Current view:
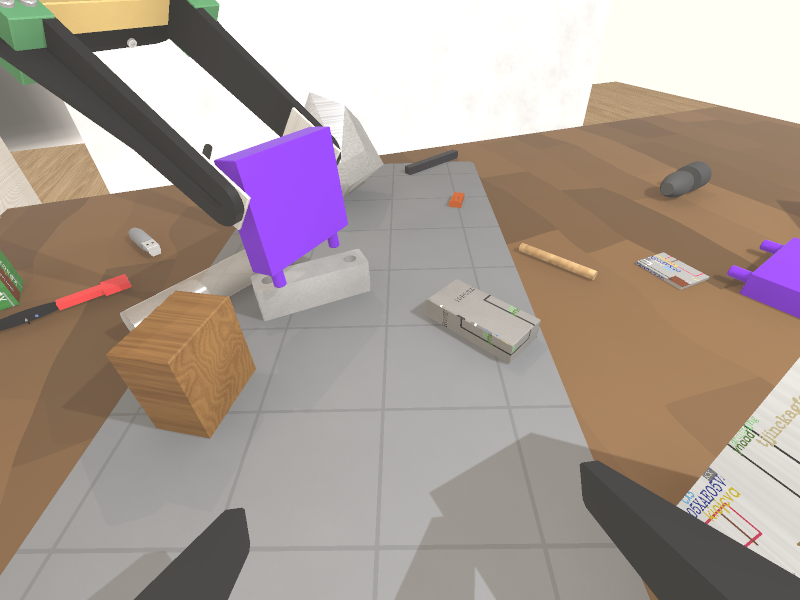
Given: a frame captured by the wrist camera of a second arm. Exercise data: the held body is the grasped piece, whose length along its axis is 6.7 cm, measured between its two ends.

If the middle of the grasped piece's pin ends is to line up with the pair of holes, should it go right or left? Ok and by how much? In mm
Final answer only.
0 mm
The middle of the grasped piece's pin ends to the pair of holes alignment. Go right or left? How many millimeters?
0 mm
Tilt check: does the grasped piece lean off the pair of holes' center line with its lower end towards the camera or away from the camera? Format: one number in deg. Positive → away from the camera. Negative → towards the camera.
-5.6
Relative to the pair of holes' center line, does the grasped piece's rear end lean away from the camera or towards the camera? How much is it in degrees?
Away, 5.6 degrees
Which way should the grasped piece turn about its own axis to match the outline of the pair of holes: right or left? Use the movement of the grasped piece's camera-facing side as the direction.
Left
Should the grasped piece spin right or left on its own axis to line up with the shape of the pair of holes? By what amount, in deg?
Left, 37.2 degrees
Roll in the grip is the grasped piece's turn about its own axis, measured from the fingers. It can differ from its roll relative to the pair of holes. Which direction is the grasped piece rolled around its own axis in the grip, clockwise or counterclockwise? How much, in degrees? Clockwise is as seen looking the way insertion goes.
Counterclockwise, 0.1 degrees
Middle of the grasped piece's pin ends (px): [309, 264]
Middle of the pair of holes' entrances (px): [310, 269]
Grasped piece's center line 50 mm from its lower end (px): [286, 176]
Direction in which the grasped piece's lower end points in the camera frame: [0.11, 0.83, 0.55]
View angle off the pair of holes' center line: 57.8 degrees
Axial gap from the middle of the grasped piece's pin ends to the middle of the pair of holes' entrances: 4 mm
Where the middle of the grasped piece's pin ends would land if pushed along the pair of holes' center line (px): [310, 269]
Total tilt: 6.3 degrees
